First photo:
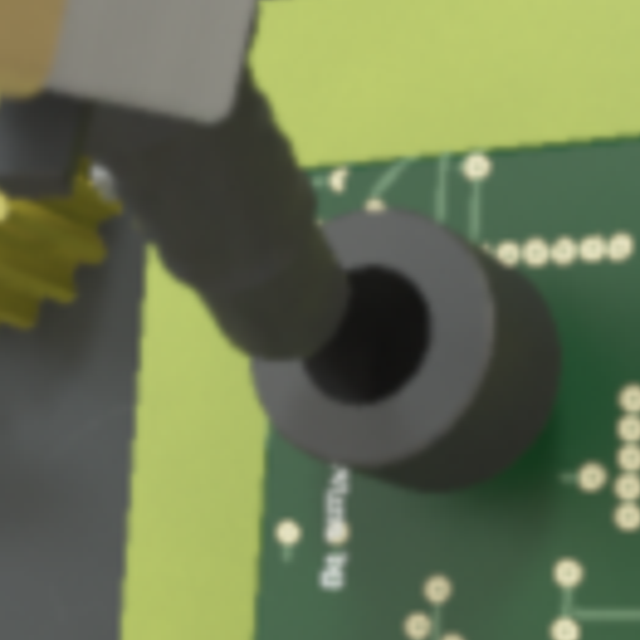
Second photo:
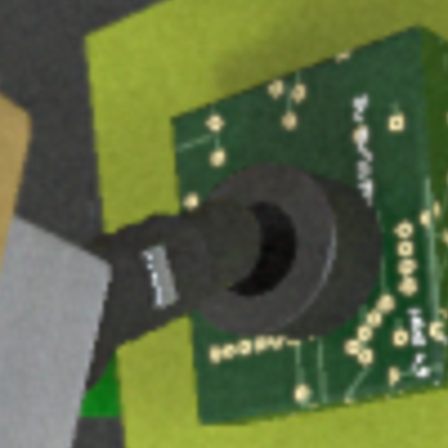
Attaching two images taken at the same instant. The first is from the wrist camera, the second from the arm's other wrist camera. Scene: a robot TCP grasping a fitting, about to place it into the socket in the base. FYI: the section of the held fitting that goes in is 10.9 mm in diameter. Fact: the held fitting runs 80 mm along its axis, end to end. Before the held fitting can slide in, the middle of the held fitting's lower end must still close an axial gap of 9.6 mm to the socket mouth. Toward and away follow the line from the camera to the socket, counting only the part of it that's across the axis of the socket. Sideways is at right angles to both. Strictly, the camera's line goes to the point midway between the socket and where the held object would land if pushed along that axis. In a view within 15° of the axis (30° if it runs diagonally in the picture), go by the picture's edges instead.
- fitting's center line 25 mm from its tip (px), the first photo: (189,143)
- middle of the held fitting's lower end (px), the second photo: (232,237)
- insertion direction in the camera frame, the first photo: [0.58, 0.15, 0.80]
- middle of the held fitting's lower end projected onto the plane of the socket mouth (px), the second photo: (268,244)
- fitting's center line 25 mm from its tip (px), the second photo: (114,289)
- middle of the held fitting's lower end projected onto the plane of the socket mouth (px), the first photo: (342,339)
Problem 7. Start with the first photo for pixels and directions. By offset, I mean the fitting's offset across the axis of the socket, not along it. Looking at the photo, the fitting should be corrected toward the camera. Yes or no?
Yes
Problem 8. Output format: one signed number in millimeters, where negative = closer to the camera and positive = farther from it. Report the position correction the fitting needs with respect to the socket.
-1.6
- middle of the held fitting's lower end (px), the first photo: (290,316)
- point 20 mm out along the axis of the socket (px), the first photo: (252,283)
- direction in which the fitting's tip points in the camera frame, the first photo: [0.42, 0.44, 0.79]
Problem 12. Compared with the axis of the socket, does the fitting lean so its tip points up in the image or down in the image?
down
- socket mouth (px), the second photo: (254,250)
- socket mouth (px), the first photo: (364,335)
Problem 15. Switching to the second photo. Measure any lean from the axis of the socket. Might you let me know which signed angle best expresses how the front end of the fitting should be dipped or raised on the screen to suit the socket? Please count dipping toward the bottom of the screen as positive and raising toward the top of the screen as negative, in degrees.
+19°
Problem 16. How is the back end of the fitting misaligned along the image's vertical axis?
Tilted down
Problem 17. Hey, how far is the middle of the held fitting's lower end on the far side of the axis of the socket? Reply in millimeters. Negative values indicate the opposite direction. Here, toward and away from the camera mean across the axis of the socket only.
-1.7
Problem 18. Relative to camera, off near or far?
Near
